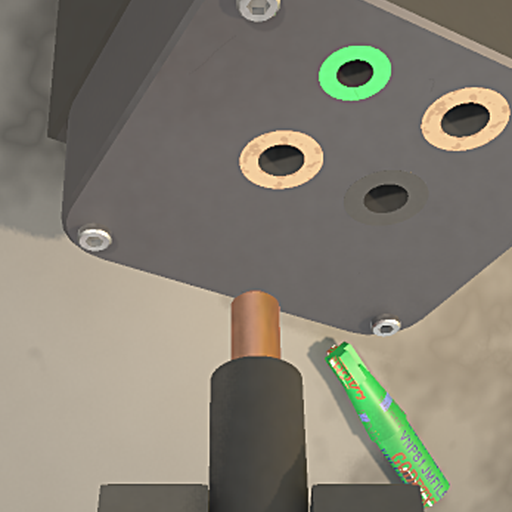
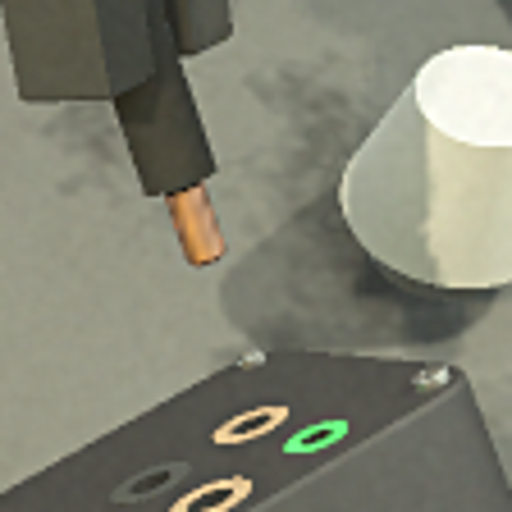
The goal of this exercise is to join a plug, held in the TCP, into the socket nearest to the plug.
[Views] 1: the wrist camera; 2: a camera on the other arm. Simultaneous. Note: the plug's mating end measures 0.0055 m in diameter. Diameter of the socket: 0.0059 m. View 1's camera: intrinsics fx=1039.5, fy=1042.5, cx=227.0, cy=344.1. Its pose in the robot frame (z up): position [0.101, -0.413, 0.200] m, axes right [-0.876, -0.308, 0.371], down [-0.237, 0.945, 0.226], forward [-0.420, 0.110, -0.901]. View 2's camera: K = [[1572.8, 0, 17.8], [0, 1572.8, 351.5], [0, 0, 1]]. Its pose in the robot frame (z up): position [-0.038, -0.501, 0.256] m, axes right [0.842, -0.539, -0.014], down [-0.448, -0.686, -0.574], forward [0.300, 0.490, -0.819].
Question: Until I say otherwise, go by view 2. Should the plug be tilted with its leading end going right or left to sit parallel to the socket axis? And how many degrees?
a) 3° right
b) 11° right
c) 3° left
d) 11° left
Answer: a
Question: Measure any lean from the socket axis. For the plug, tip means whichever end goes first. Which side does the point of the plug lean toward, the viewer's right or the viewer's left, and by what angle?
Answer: The viewer's left, 3°
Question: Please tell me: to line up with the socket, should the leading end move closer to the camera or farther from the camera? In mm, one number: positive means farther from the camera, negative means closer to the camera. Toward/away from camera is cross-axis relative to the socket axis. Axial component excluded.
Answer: -3.0
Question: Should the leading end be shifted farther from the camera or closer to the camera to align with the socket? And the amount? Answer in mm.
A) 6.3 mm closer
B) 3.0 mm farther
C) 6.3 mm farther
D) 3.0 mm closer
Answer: D
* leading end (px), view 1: [254, 301]
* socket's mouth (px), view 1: [281, 160]
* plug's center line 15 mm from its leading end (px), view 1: [256, 413]
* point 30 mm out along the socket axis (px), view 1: [297, 364]
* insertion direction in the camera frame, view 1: [-0.03, -0.84, 0.54]
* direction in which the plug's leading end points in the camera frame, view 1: [0.00, -0.81, 0.58]
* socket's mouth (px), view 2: [250, 424]
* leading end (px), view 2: [208, 261]
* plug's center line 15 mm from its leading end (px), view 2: [171, 153]
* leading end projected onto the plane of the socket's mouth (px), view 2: [270, 409]
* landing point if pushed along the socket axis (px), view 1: [247, 157]
